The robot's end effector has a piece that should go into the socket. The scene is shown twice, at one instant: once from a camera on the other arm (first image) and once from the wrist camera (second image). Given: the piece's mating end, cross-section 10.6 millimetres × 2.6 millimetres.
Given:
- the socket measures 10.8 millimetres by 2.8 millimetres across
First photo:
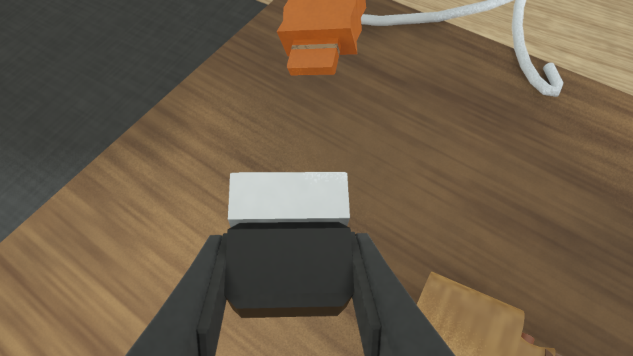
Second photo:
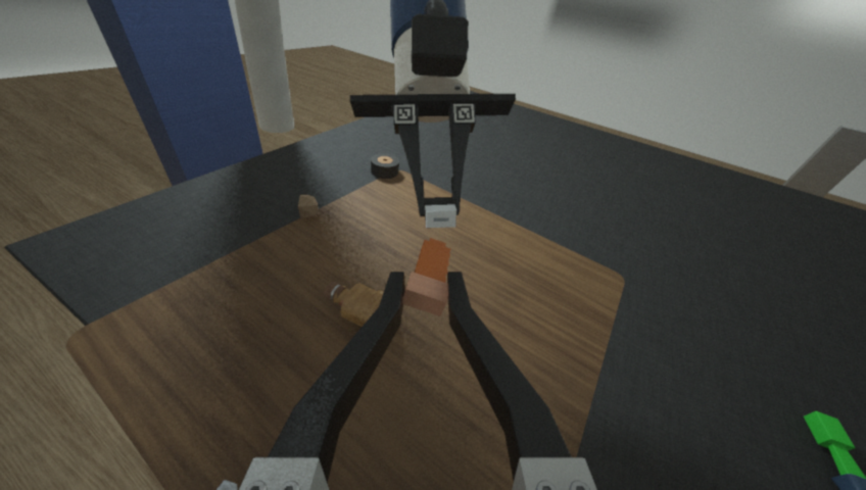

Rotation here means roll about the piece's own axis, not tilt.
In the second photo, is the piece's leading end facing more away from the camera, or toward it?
away
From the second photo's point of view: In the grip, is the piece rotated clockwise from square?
yes
